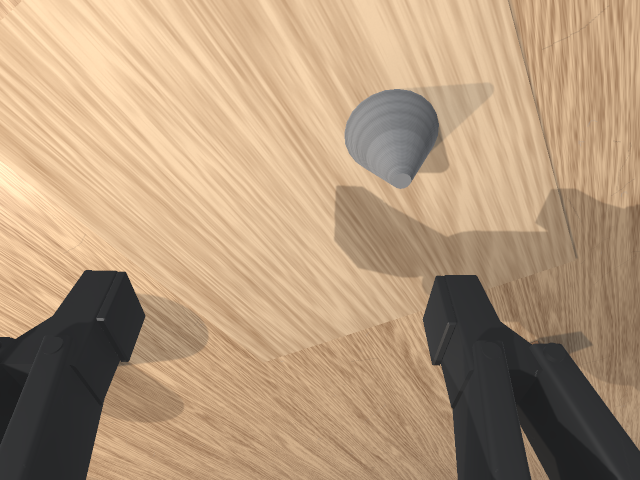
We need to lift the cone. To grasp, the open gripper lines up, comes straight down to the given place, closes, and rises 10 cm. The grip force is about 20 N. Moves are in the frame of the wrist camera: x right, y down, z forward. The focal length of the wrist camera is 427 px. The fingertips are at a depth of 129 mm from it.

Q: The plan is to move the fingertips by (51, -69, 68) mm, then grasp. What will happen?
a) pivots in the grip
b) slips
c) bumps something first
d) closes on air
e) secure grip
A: b
